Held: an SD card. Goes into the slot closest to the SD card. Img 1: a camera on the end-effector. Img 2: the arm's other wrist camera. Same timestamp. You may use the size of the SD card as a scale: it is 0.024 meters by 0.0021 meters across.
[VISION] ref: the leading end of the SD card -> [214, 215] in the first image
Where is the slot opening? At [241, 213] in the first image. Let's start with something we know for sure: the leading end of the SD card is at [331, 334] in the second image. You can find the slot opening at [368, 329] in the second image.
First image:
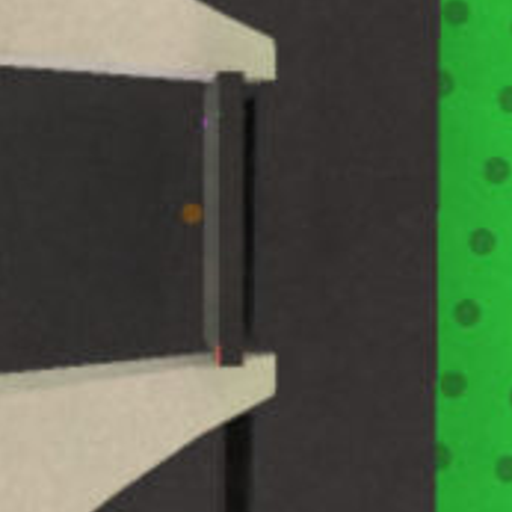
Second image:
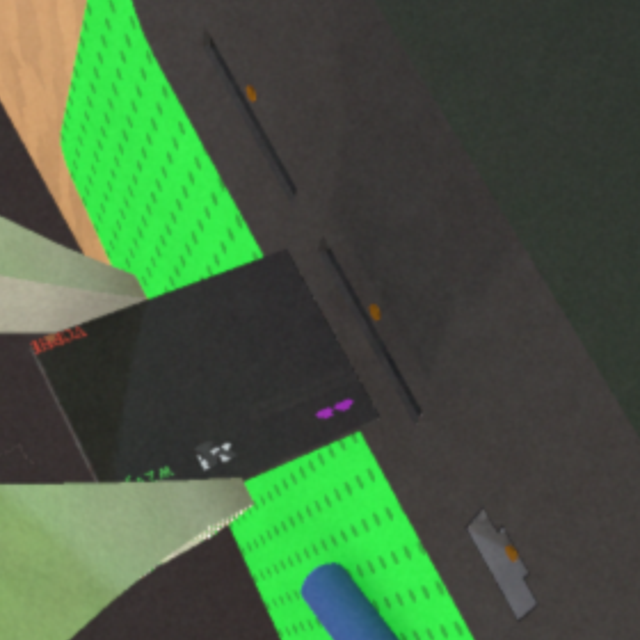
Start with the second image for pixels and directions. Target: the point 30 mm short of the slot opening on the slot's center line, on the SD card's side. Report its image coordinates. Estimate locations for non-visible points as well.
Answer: [139, 421]
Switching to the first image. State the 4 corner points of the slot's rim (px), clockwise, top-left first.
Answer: [228, 92], [256, 92], [254, 334], [226, 335]
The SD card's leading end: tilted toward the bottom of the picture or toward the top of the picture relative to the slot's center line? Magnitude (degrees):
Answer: 0°
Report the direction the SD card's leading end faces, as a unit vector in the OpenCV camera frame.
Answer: [-0.26, 0.00, 0.97]
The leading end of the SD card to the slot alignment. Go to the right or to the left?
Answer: right
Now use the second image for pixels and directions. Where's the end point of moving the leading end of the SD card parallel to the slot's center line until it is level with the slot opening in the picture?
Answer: [372, 318]
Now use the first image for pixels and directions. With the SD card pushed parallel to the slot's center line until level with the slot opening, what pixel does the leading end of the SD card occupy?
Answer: [212, 214]
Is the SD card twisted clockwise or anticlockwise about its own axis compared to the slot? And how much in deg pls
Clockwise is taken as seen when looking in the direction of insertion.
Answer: 0°
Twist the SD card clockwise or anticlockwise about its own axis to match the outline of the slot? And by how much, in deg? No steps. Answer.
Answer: 0°
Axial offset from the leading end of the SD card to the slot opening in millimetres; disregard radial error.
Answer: 5.7 mm
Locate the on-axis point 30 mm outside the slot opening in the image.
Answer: [261, 216]
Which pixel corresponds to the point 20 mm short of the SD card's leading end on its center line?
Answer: [224, 217]
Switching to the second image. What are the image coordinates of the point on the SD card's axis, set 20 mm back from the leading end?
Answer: [176, 397]
